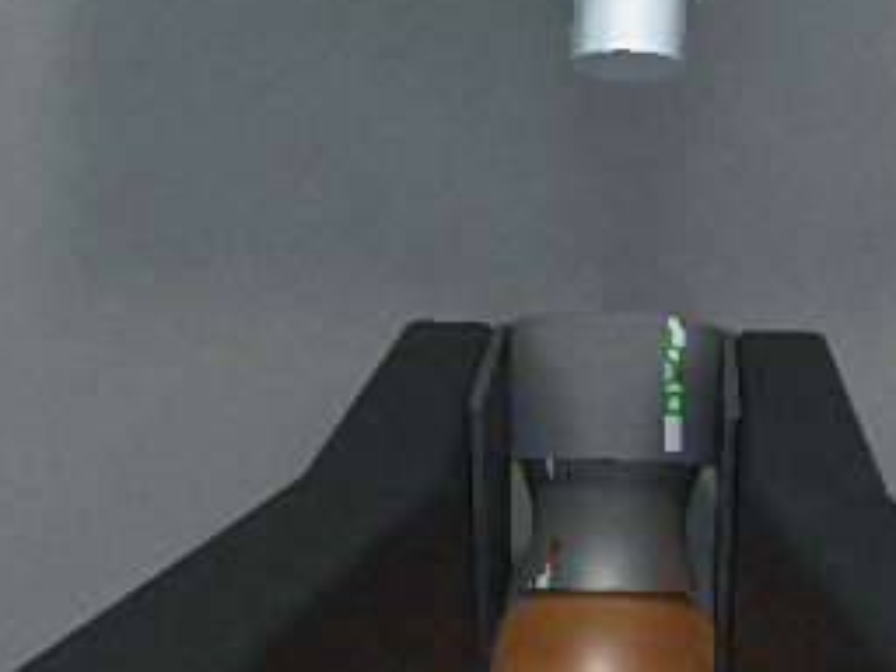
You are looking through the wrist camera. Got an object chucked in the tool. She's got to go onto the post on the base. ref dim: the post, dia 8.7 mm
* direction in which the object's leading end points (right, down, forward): [0.03, -1.00, 0.06]
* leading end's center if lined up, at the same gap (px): (620, 318)
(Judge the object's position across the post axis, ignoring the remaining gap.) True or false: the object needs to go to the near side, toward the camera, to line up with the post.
True
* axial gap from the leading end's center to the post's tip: 19 mm
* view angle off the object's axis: 83 degrees
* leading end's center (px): (615, 324)
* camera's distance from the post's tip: 12.8 cm
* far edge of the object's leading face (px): (615, 336)
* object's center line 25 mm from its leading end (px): (605, 644)
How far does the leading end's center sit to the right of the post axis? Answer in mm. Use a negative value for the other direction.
0
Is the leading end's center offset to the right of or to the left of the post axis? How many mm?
0 mm
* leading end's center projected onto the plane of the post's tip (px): (623, 80)
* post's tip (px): (628, 65)
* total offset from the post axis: 4 mm
